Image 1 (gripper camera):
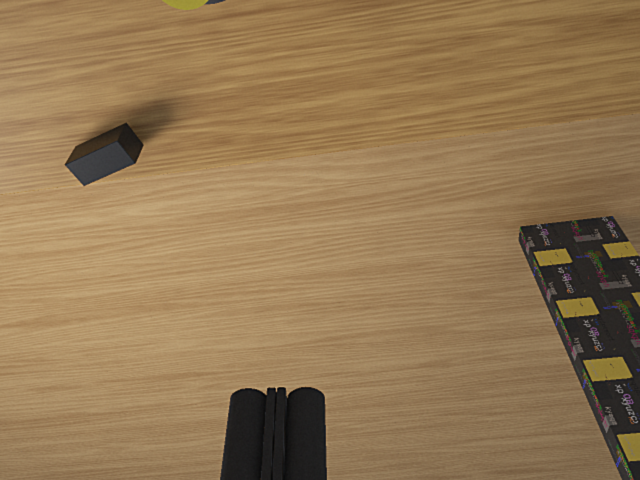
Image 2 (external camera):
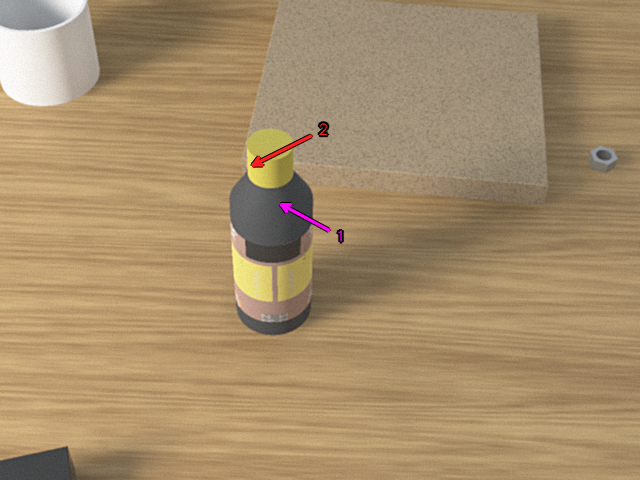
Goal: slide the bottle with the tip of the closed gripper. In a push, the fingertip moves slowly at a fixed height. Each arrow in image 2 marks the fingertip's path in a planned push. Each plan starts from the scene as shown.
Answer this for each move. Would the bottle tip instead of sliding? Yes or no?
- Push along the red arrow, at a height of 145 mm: Yes
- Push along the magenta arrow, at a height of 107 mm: Yes
